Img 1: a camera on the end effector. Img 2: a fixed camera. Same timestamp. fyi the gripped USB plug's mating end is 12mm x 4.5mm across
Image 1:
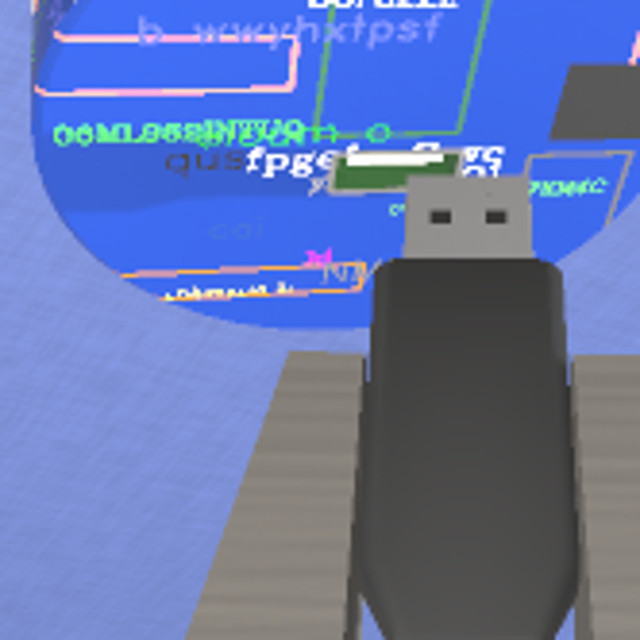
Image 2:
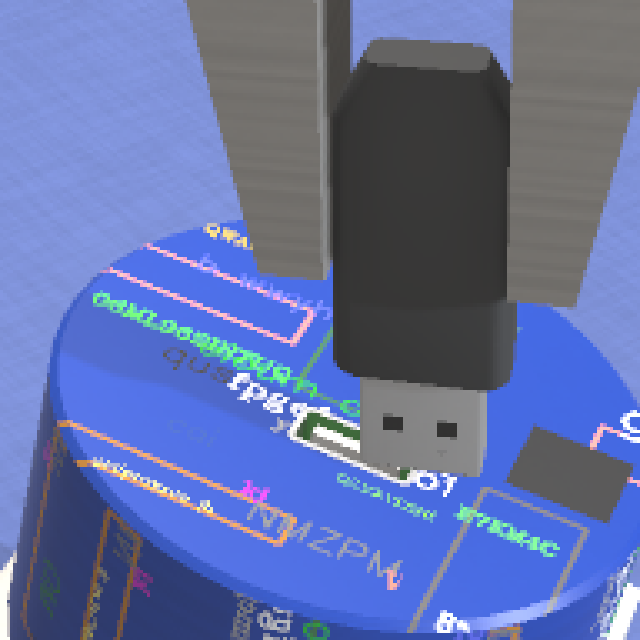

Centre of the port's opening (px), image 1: [396, 171]
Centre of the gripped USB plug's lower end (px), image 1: [468, 189]
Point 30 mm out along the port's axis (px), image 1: [457, 432]
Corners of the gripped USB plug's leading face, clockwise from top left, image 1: [406, 172], [529, 173], [528, 205], [407, 204]
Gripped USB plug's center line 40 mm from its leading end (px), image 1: [468, 563]
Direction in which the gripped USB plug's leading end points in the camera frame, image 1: [0.04, -0.66, 0.75]
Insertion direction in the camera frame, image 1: [-0.16, -0.66, 0.73]
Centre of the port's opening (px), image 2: [356, 445]
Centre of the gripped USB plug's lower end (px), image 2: [423, 458]
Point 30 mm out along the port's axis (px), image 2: [418, 217]
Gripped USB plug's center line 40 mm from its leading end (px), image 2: [427, 121]
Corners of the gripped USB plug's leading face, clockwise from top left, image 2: [367, 437], [486, 452], [479, 479], [360, 463]
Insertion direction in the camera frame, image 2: [-0.09, 0.81, 0.58]
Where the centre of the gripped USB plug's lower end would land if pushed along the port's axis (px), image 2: [418, 474]
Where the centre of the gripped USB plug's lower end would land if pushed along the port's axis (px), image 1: [463, 172]
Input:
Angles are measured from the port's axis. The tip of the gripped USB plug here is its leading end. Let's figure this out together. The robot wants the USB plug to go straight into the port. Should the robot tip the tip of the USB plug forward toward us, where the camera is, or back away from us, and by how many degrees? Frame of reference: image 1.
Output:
Forward toward us, 3.6 degrees.
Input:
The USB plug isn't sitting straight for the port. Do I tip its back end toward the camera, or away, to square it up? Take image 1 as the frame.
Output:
Away
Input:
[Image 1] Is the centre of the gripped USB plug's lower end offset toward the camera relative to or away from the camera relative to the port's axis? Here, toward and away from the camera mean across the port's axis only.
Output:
Away
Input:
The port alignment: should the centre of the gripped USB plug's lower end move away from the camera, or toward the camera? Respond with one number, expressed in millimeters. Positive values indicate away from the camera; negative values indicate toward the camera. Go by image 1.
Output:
-3
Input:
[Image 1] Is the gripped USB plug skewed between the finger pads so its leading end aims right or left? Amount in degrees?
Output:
0.0°
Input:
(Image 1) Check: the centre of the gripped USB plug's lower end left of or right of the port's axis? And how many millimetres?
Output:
Right, 6 mm
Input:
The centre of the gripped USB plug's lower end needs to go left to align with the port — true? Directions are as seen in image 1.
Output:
Yes
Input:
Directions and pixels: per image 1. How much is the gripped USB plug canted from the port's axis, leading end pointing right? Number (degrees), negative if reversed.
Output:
11.5
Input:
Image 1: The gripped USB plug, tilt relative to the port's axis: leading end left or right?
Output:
Right
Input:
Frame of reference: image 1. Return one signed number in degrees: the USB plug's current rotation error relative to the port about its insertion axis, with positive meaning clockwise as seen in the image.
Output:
-9.5
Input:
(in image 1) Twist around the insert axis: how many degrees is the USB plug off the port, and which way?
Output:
9.5°, counterclockwise
